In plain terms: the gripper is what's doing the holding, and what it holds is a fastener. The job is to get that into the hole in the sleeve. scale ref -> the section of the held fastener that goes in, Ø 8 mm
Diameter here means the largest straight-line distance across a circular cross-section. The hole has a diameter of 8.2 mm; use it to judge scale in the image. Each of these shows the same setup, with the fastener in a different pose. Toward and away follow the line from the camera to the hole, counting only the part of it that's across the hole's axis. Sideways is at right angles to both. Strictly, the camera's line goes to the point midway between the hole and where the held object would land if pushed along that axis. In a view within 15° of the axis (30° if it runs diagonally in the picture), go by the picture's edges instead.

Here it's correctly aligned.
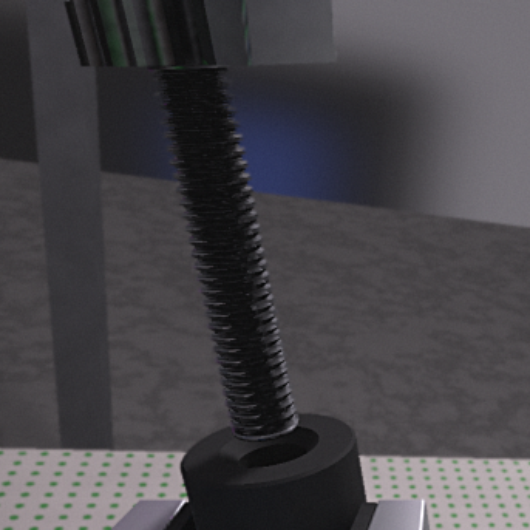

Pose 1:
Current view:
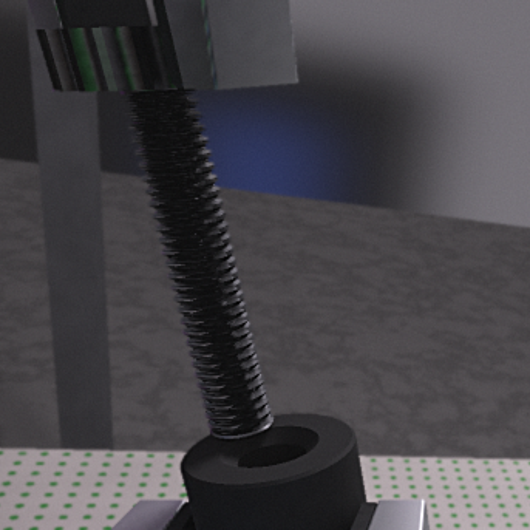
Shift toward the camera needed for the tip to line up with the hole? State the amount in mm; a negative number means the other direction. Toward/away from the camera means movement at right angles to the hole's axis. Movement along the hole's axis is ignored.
7
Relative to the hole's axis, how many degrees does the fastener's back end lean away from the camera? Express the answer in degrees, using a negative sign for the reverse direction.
-0.8
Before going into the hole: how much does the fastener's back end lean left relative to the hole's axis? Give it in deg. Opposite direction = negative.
1.1
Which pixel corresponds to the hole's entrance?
[270, 445]

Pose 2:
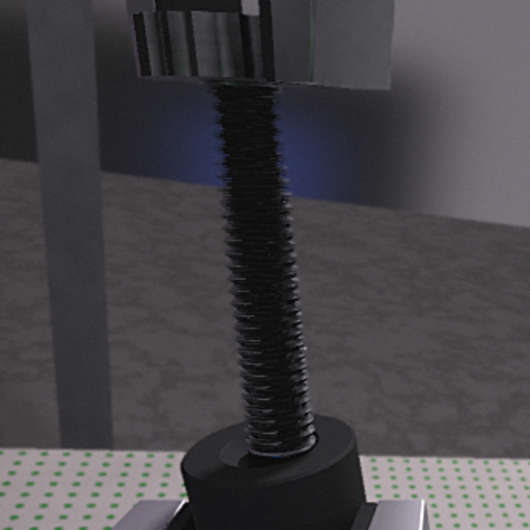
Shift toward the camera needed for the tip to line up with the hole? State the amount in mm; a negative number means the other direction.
-3
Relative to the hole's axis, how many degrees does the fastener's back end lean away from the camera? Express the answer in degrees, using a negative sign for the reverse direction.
4.1
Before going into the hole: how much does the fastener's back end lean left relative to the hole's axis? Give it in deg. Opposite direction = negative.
-5.0
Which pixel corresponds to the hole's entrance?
[270, 445]

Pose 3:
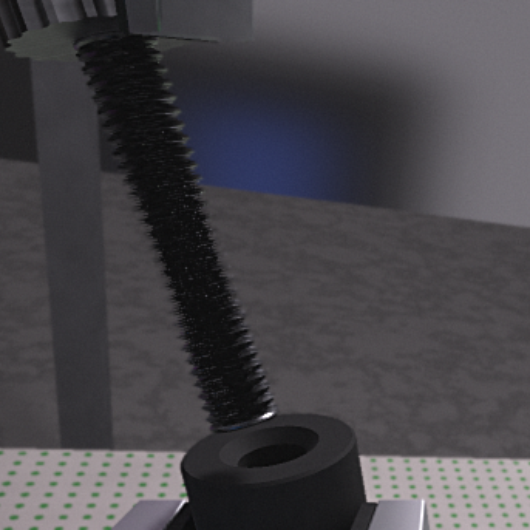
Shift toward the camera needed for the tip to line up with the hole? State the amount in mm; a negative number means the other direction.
-5
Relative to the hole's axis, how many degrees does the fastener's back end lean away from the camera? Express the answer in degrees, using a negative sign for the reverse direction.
11.6
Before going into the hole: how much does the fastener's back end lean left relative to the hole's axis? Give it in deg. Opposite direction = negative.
5.8
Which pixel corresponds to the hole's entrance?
[270, 445]

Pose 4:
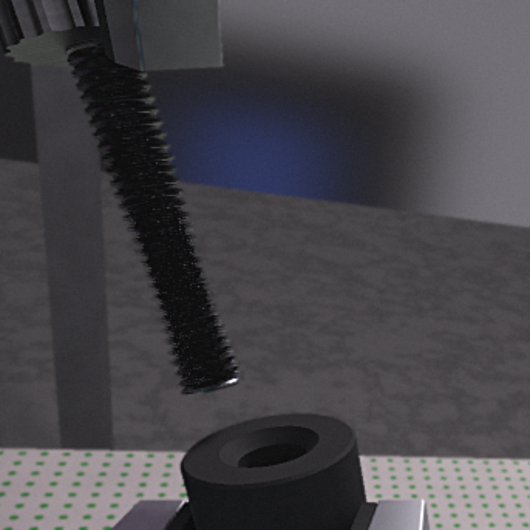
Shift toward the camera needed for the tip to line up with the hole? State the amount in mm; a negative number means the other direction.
10
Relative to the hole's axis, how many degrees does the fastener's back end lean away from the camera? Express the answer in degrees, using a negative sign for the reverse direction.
12.8
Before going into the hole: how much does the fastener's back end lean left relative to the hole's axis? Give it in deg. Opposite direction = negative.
4.8
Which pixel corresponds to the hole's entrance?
[270, 445]

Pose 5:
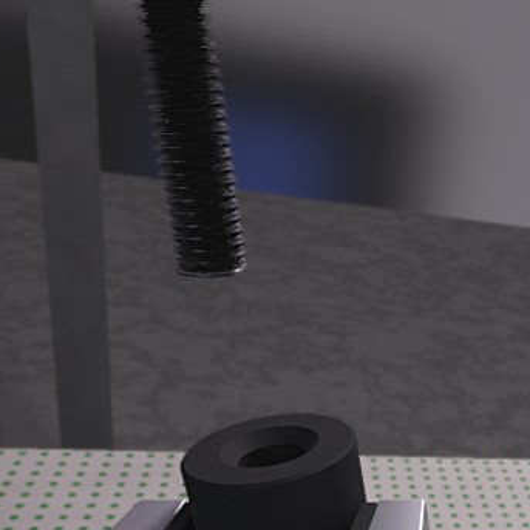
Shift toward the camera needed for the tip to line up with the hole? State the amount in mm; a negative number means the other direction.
5
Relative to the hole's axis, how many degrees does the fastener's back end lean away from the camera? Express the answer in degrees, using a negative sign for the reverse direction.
-1.8
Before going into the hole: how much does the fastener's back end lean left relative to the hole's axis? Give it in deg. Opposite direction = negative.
-3.6
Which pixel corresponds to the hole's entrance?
[270, 445]
